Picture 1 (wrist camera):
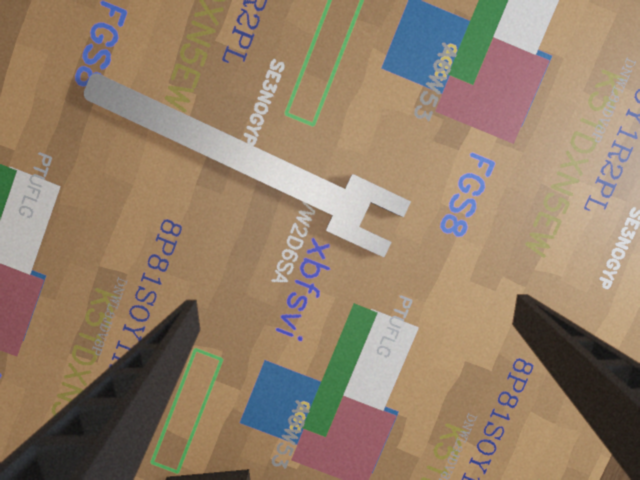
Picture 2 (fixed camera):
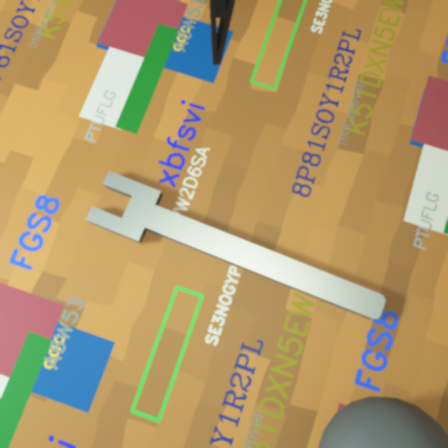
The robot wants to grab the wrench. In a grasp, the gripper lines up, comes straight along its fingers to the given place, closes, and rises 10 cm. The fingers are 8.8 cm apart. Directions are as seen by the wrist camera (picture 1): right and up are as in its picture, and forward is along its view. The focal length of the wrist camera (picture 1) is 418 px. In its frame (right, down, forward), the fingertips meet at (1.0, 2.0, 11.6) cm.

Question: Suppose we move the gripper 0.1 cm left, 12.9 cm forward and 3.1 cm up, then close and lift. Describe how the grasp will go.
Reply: It's held firmly, and lifts cleanly.

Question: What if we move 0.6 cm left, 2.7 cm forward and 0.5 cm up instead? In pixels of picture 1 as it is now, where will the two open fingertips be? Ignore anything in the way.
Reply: (205, 285) and (461, 281)

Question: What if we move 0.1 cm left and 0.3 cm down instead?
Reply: (195, 326) and (511, 320)

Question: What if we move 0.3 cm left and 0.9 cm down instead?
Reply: (188, 346) and (504, 341)

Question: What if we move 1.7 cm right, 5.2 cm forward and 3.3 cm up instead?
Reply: (277, 208) and (495, 205)
